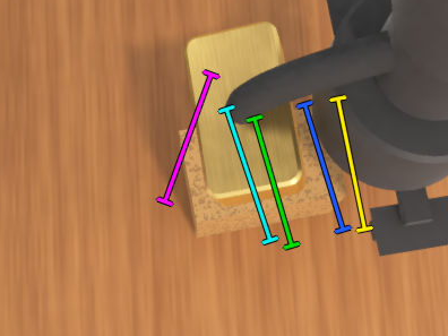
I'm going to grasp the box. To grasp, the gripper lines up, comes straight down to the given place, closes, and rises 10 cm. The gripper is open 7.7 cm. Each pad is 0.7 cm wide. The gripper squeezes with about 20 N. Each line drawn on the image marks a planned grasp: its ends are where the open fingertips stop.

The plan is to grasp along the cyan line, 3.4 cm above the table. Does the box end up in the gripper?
Yes
